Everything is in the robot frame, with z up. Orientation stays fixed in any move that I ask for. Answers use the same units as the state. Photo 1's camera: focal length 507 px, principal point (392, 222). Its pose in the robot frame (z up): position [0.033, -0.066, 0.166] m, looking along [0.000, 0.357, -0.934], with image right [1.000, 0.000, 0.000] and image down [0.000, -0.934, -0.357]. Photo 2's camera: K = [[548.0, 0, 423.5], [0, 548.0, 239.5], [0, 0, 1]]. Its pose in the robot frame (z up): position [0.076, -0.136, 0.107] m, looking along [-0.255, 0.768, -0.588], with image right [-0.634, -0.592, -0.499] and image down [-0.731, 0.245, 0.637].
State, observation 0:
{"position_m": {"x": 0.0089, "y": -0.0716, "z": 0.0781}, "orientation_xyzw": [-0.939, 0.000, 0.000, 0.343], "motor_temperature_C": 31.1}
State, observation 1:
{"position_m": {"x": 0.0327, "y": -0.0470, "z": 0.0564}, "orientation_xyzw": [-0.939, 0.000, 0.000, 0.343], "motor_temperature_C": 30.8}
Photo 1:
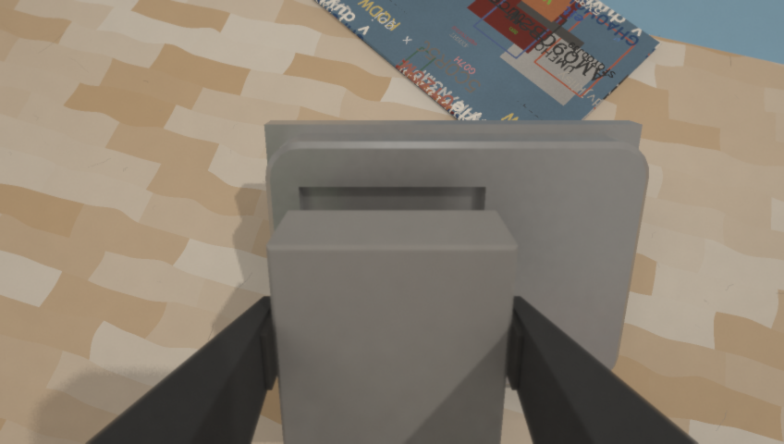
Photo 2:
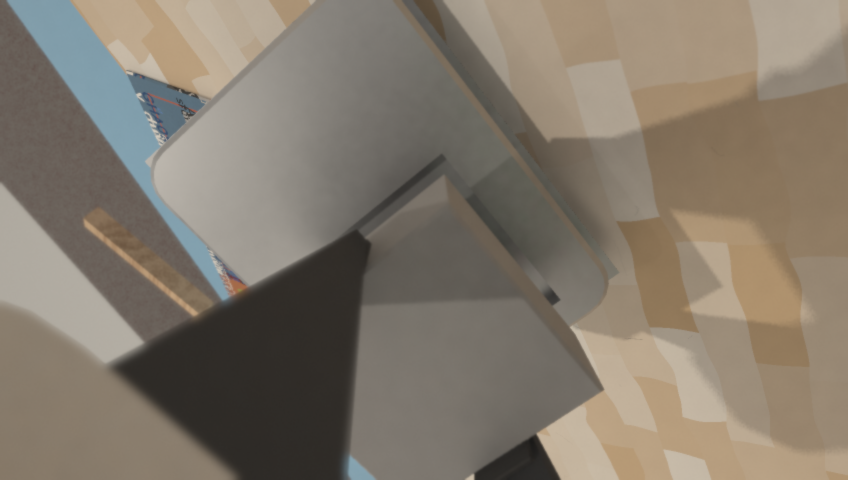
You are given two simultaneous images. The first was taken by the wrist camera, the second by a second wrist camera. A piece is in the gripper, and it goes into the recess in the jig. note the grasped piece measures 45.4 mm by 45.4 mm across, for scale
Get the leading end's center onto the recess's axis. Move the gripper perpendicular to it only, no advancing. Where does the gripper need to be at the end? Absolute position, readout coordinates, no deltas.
{"x": 0.0328, "y": -0.0470, "z": 0.0564}
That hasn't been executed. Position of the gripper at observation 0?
{"x": 0.0089, "y": -0.0716, "z": 0.0781}
